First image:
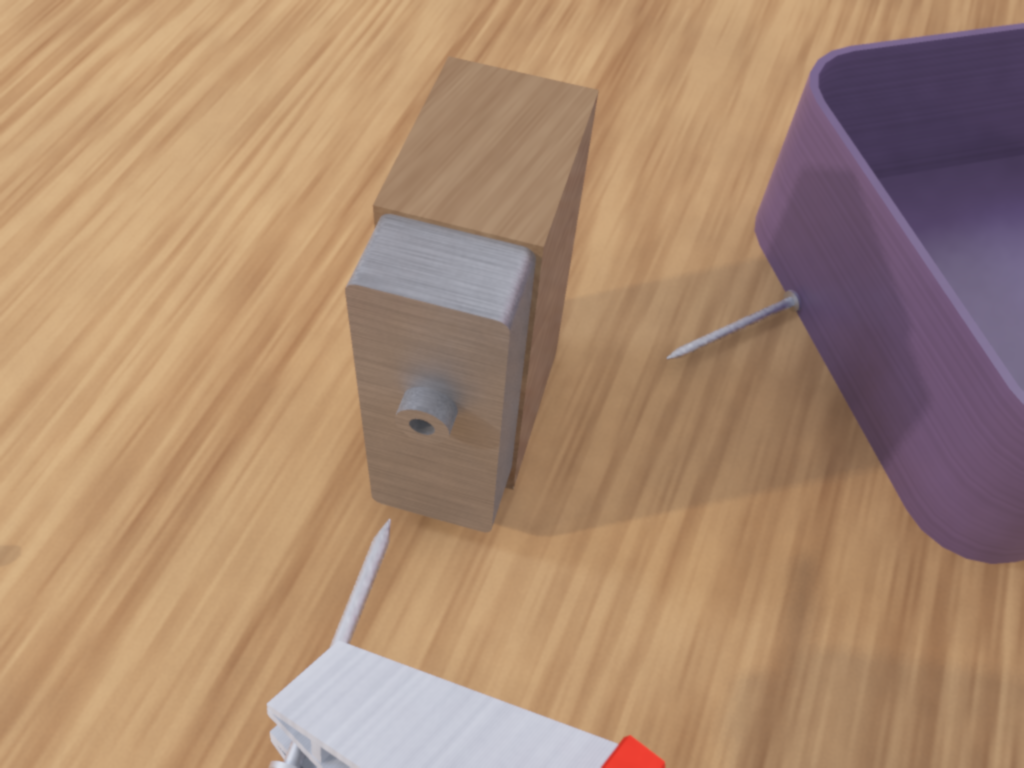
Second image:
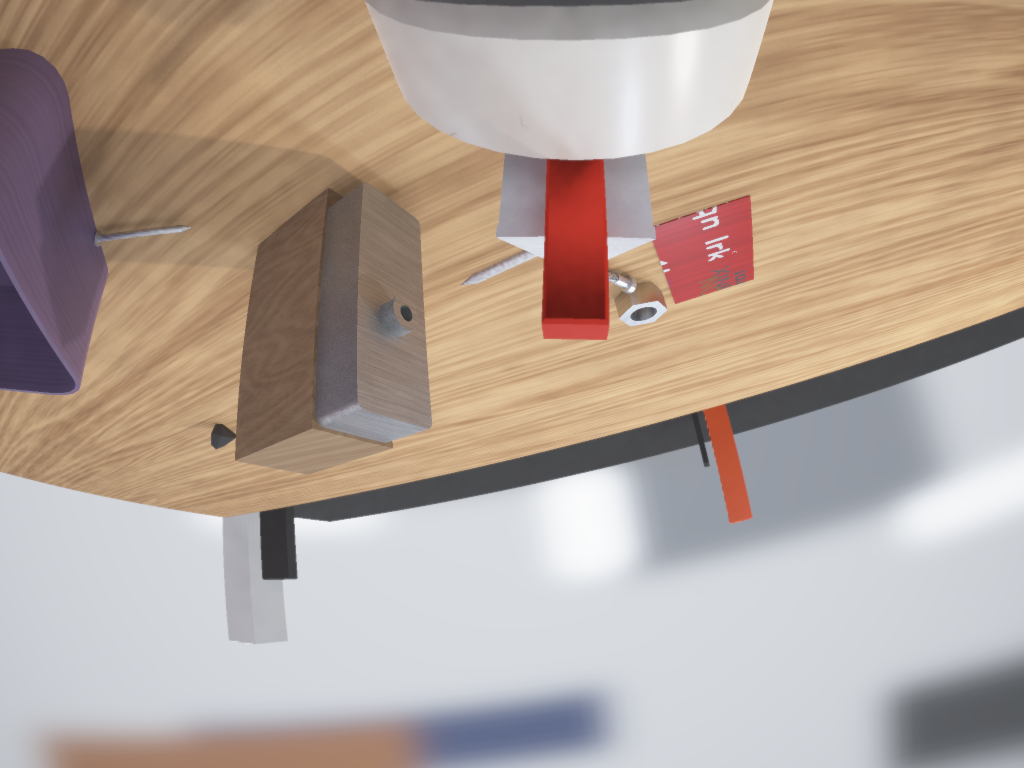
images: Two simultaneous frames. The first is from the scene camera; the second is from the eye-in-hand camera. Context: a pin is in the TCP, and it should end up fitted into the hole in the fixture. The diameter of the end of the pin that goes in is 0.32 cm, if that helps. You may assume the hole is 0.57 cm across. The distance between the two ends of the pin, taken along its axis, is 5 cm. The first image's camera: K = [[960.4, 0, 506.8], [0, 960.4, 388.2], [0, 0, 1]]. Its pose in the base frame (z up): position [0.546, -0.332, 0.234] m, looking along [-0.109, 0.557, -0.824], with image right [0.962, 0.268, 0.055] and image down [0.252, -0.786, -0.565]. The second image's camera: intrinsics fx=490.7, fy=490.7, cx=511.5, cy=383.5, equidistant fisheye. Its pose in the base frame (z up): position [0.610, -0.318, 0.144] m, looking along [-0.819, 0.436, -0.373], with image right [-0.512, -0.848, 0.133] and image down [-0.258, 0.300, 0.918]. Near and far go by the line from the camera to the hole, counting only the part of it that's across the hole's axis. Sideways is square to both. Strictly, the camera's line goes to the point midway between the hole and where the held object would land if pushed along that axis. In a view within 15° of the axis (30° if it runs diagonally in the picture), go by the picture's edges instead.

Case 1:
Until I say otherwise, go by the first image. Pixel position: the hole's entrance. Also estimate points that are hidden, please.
(421, 426)

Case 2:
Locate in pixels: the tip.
(389, 519)

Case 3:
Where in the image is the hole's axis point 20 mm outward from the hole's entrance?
(389, 508)

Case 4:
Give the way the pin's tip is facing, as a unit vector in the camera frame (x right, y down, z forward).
[0.27, -0.78, 0.56]

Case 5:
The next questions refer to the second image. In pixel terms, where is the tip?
(462, 284)

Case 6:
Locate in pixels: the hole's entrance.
(406, 313)

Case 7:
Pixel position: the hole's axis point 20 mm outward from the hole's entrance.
(456, 287)

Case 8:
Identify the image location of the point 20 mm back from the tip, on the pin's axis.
(521, 257)

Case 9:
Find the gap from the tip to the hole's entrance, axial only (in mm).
23 mm

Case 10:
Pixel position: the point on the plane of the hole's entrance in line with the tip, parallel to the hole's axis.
(404, 313)

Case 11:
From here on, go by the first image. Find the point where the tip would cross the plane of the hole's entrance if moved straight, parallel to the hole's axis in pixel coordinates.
(426, 426)

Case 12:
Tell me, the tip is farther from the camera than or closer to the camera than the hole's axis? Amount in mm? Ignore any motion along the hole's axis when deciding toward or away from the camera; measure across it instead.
closer, 1 mm

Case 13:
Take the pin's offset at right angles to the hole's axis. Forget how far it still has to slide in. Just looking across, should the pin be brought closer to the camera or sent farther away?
farther away

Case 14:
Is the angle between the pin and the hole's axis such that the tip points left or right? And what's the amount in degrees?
0°

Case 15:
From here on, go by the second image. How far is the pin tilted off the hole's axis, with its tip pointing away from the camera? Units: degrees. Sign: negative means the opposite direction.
0
